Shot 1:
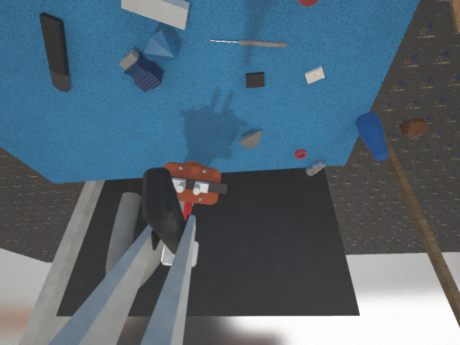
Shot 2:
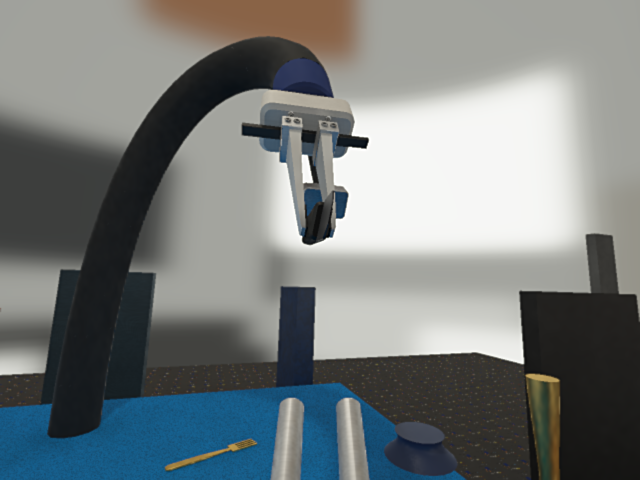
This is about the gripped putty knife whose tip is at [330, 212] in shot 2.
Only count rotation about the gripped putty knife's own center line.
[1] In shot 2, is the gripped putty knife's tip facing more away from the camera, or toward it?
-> Toward
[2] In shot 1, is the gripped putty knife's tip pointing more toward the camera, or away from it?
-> Away
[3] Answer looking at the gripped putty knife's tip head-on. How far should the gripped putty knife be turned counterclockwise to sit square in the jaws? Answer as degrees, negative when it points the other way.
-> +9.1
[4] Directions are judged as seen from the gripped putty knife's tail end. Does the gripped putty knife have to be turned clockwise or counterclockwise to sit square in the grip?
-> Clockwise
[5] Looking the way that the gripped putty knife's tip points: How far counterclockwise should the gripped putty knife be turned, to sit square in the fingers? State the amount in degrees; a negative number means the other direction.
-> -9.1
